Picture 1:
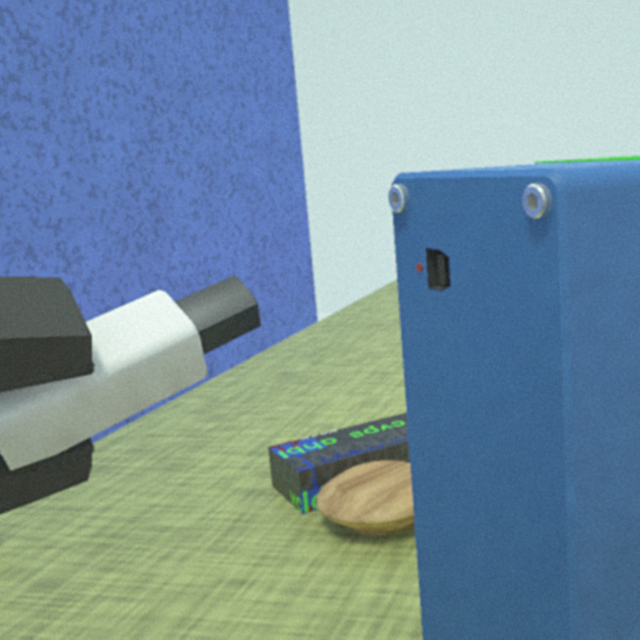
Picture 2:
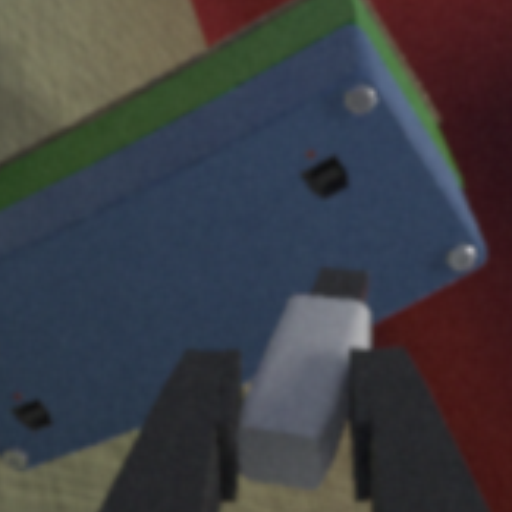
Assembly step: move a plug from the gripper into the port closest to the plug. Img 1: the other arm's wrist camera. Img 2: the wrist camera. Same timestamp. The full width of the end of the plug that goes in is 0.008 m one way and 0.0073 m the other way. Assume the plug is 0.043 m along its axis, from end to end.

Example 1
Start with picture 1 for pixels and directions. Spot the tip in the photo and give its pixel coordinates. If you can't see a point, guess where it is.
[249, 302]

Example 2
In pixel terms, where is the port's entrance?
[438, 270]

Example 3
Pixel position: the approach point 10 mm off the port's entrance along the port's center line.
[398, 276]

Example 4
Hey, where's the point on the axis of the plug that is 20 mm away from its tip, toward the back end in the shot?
[138, 355]

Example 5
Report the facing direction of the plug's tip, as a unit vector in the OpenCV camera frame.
[0.73, -0.43, 0.53]

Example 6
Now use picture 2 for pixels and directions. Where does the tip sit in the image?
[345, 285]

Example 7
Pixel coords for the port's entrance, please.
[326, 178]

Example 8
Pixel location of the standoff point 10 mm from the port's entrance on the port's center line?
[328, 196]

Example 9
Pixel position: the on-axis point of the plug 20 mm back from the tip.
[318, 357]

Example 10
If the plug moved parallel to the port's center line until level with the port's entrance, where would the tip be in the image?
[336, 190]

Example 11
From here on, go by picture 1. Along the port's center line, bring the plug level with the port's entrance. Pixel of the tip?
[448, 270]

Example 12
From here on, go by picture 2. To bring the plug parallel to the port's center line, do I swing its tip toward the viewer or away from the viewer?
Away

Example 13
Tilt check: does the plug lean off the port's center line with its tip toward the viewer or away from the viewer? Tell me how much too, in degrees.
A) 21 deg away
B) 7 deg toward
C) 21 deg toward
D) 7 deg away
B

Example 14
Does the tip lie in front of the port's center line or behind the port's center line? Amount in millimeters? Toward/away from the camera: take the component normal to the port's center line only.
Behind, 3.0 mm

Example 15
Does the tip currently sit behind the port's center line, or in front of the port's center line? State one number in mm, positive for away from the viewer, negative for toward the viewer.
+3.0

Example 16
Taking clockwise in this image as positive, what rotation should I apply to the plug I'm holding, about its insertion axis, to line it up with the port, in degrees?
-30°

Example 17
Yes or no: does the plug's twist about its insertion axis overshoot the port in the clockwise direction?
Yes

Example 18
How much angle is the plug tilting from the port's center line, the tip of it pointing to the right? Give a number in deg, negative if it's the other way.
+15

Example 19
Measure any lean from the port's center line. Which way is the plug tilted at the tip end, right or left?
Right
